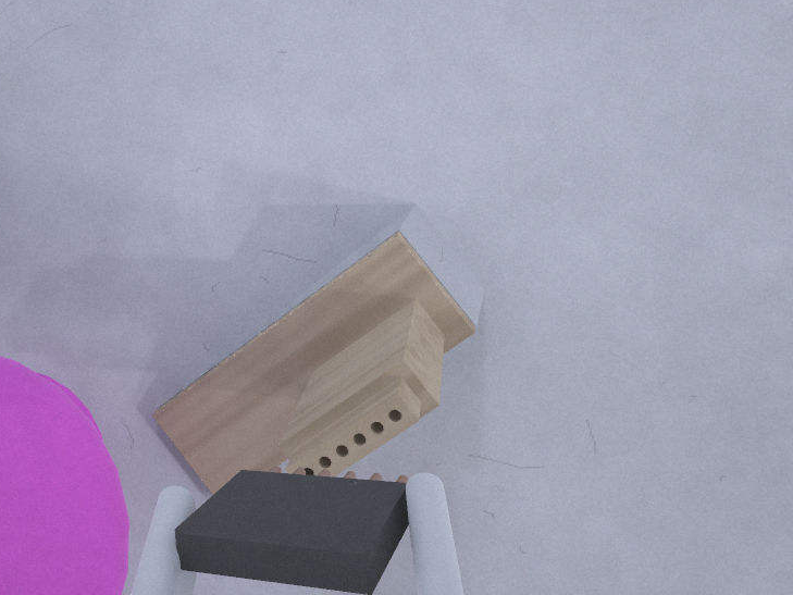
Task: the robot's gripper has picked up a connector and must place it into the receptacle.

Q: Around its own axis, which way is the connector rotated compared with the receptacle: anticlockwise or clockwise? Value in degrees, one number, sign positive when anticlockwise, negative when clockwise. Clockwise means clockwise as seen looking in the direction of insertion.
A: -33
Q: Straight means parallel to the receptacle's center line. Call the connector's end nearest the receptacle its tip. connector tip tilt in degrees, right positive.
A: 10
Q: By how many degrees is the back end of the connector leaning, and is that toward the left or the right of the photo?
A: 10°, toward the left.
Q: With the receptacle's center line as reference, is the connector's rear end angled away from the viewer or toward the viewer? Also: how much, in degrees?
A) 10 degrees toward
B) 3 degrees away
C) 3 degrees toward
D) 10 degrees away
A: C
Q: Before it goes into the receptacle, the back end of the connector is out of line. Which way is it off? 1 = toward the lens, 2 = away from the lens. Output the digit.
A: 1
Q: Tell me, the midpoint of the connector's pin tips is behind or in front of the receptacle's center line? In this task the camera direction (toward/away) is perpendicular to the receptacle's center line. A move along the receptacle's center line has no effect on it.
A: In front
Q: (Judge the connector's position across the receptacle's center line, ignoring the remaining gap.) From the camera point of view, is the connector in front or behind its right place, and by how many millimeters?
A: In front, 5.4 mm
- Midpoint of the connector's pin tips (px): [338, 475]
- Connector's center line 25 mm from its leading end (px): [271, 557]
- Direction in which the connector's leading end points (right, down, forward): [0.39, -0.03, 0.92]
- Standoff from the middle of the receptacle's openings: 20.5 mm
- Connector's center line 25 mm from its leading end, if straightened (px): [305, 585]
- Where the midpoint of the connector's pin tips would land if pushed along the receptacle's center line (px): [356, 413]
